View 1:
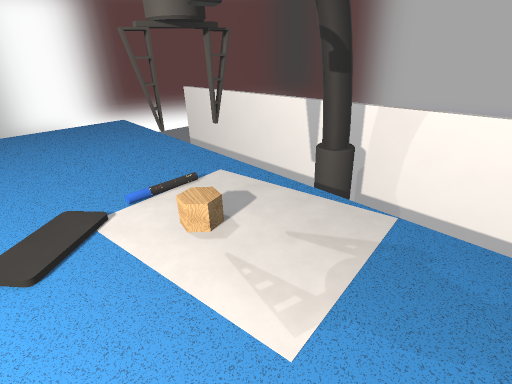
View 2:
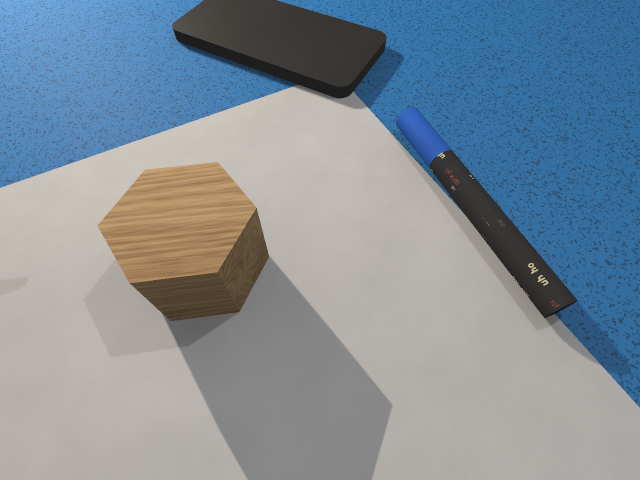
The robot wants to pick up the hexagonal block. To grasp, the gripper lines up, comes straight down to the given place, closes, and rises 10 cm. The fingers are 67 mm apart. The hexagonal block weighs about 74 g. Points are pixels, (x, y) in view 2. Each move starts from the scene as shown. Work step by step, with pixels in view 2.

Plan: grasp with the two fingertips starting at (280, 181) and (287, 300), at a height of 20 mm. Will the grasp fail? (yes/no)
Way in: clear.
Between the pads: nothing. They close 5 mm to the side of it.
Answer: yes

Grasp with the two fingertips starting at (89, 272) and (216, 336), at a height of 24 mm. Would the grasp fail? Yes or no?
Way in: clear.
The fingers overlap it by 20 mm from their tips.
They meet a corner or a slope.
That's too steep for friction to hold.
Answer: Yes

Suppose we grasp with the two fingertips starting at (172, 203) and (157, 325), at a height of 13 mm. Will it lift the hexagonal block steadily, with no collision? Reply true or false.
Way in: clear.
The fingers overlap it by 31 mm from their tips.
Width at the pads: 56 mm
Once gripped, the pads press on it head-on.
Weight: about 74 g
Center of mass: (193, 243), 16 mm horizontally from the middle of where it's gripped
The pads can hold that.
Answer: true

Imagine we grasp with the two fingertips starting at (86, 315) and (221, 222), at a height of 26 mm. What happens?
Way in: a finger hits the hexagonal block at (225, 200).
Answer: A finger hits the hexagonal block on the way in.

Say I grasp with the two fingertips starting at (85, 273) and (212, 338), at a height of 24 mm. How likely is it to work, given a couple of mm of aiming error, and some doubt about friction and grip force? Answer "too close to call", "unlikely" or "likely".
Way in: clear.
The fingers overlap it by 20 mm from their tips.
They meet a corner or a slope.
That's too steep for friction to hold.
Answer: unlikely

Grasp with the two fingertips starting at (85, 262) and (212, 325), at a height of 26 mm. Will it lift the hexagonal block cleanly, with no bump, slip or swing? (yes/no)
Way in: clear.
The fingers overlap it by 18 mm from their tips.
They only catch its edge, so the first finger pushes it aside.
Answer: no
